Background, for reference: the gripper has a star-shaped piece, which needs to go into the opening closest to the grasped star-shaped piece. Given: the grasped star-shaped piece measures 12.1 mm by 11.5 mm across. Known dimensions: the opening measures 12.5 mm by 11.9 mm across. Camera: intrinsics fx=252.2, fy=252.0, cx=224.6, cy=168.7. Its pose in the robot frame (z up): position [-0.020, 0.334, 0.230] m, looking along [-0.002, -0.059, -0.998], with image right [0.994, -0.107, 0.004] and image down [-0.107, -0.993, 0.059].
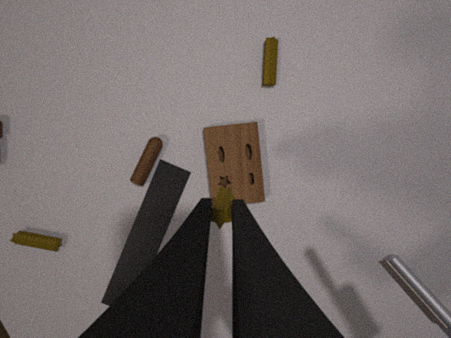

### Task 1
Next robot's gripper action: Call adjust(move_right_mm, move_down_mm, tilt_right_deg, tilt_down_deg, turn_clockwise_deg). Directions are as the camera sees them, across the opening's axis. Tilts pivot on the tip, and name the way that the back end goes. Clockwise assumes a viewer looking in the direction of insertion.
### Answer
adjust(-0.9, -0.8, 5, -7, -9)

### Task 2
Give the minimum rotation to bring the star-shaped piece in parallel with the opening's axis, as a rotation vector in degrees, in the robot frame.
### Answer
[-7, 5, 0]

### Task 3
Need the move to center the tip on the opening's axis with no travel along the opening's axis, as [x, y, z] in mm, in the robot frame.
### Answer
[-0.8, 0.9, 0.0]

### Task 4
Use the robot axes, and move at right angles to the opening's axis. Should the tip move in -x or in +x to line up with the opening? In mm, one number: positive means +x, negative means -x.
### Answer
-0.8

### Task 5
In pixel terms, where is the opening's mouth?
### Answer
(224, 181)

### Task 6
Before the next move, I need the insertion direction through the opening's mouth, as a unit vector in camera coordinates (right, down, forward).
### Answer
[0.00, -0.06, 1.00]

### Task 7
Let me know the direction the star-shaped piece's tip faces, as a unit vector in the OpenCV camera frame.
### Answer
[0.07, -0.18, 0.98]

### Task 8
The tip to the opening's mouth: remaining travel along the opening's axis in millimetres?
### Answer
Can't tell exactly from nearly end-on: roughly 45 to 68 mm. A side view would settle it.

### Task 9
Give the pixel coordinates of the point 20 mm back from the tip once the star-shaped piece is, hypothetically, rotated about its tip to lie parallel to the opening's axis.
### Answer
(226, 199)

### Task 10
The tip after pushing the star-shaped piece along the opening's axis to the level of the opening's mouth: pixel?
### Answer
(225, 182)

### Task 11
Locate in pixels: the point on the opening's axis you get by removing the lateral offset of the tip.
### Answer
(224, 192)
